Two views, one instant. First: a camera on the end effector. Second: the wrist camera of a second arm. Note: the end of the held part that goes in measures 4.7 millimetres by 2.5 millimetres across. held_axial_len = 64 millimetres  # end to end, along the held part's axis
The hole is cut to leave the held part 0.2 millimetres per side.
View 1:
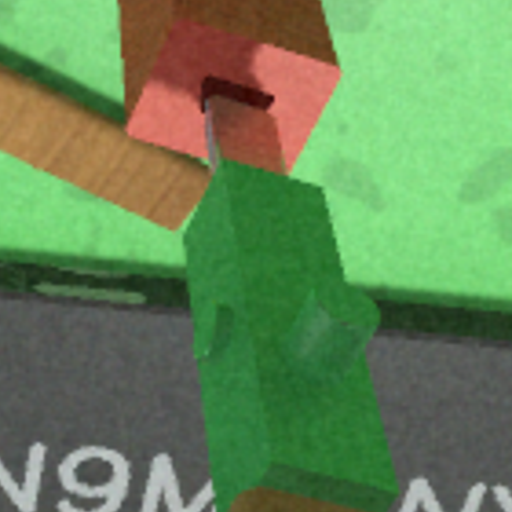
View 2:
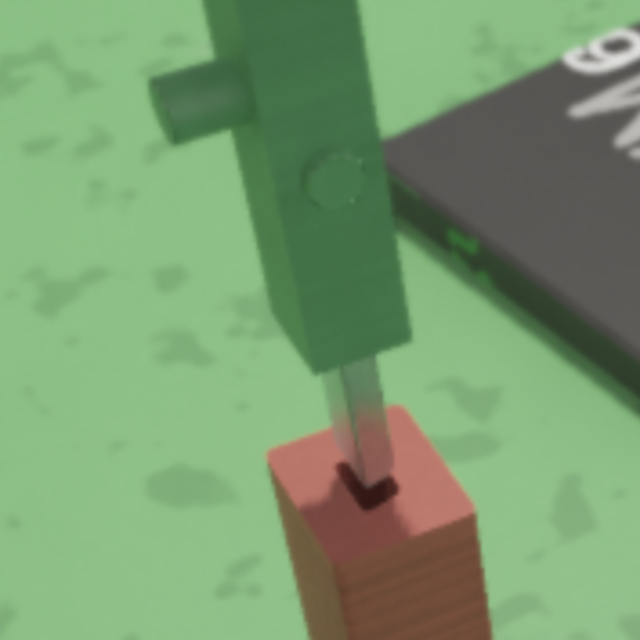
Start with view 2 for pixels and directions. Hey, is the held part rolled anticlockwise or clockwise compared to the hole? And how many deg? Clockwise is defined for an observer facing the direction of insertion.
0.0 degrees
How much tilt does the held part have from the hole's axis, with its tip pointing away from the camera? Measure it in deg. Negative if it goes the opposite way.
-0.1
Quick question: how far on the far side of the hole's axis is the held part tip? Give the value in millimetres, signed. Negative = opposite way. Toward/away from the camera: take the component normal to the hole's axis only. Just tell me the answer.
0
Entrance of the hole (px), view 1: (232, 102)
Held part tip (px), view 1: (234, 114)
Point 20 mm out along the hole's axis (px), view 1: (267, 298)
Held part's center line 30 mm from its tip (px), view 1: (294, 445)
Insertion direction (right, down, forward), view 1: [-0.01, -0.58, 0.81]
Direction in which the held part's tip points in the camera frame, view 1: [-0.01, -0.58, 0.81]
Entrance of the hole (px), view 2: (369, 480)
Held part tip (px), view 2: (368, 465)
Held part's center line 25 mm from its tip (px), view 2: (300, 109)
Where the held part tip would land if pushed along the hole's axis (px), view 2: (371, 479)
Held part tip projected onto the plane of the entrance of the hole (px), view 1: (232, 104)
